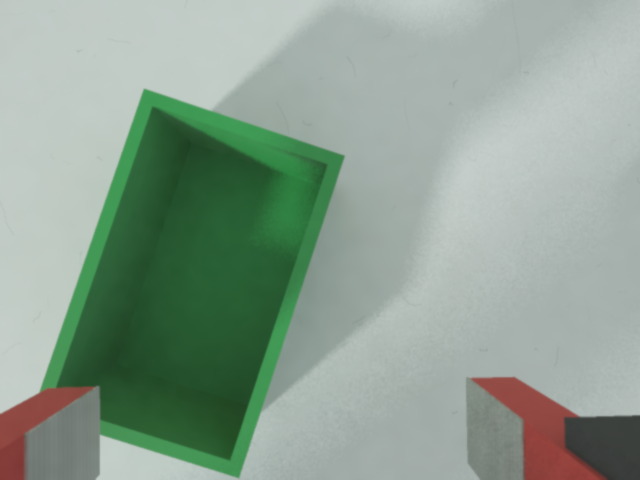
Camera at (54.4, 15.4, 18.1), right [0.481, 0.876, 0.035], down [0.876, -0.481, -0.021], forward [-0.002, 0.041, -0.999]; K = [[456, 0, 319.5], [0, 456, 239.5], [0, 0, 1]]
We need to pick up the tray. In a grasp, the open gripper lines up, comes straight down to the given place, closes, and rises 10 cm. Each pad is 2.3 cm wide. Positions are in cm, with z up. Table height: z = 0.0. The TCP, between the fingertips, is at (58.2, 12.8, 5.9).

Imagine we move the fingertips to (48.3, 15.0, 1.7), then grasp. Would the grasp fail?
Yes

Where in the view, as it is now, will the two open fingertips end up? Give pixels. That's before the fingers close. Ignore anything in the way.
(75, 104) and (347, 104)

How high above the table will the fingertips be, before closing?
1.7 cm

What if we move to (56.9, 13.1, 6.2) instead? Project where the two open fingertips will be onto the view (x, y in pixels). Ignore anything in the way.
(81, 383) and (455, 374)

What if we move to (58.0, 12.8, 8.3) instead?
(42, 467) and (501, 453)

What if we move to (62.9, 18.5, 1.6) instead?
(359, 417) and (621, 410)

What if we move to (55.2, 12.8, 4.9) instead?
(62, 321) and (403, 314)

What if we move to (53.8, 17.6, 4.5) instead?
(193, 198) and (516, 195)

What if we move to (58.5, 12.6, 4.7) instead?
(118, 423) and (452, 414)

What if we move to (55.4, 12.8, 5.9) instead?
(48, 336) and (416, 328)
